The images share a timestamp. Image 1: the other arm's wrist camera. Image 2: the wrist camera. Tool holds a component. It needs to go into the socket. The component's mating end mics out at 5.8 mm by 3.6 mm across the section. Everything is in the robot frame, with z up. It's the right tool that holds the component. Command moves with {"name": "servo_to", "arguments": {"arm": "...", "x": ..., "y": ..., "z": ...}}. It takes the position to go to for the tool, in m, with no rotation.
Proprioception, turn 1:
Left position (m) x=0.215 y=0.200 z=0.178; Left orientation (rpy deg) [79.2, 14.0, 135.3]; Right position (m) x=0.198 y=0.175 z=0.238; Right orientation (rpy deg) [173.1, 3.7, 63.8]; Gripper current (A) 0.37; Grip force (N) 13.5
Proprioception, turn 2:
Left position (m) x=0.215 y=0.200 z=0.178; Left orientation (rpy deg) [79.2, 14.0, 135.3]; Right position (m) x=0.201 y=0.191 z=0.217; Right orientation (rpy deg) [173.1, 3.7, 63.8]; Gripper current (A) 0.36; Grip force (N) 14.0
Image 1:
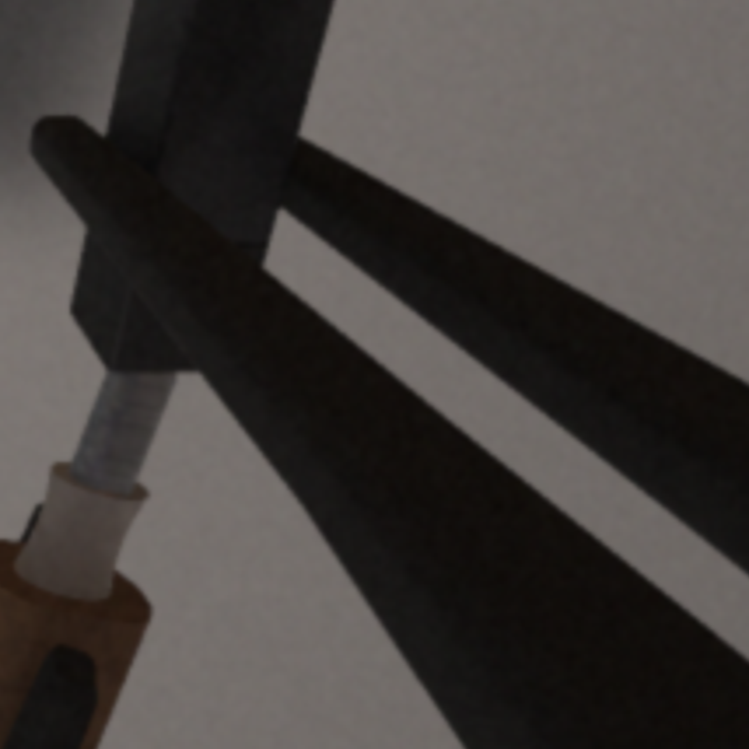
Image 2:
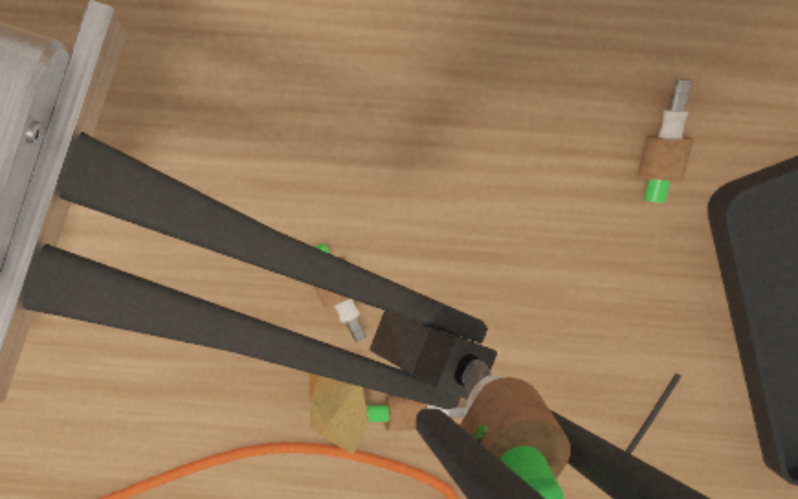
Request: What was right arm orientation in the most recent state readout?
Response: [173.1, 3.7, 63.8]
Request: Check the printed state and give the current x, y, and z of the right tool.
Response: x=0.201 y=0.191 z=0.217
